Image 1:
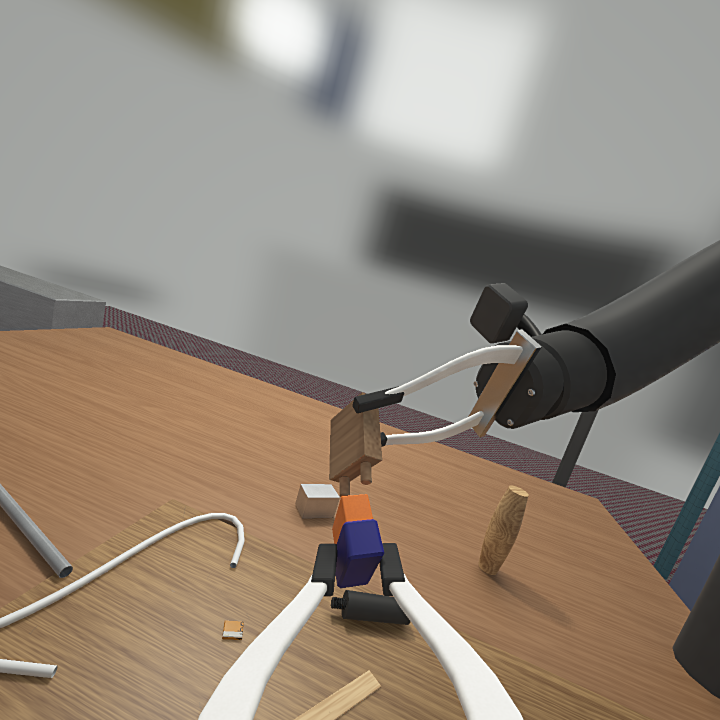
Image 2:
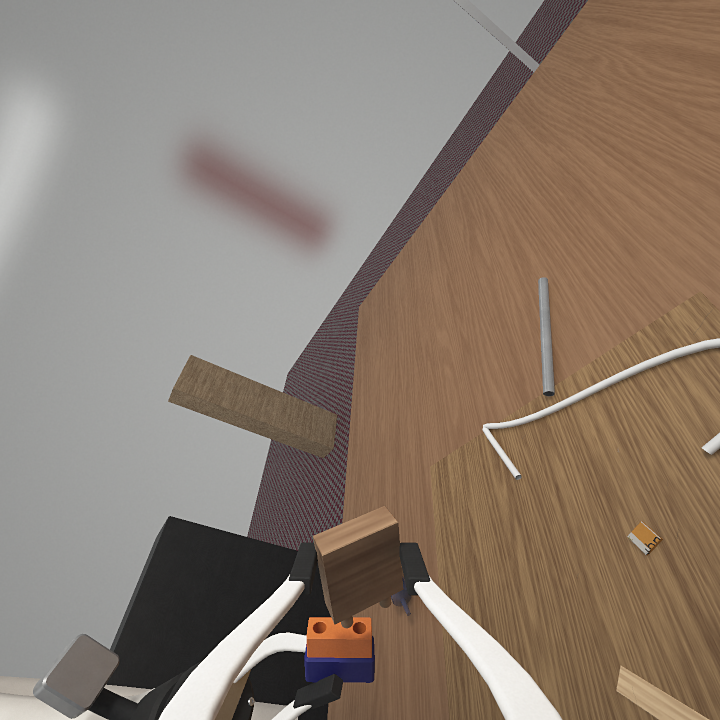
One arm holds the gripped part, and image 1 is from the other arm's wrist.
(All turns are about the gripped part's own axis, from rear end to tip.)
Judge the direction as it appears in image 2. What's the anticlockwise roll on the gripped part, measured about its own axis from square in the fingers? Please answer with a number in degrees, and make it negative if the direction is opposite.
25
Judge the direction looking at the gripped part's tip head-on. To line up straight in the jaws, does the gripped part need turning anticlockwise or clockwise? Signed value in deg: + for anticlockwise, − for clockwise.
25
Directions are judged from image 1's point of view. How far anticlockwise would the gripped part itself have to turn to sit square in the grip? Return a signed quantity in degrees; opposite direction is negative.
25
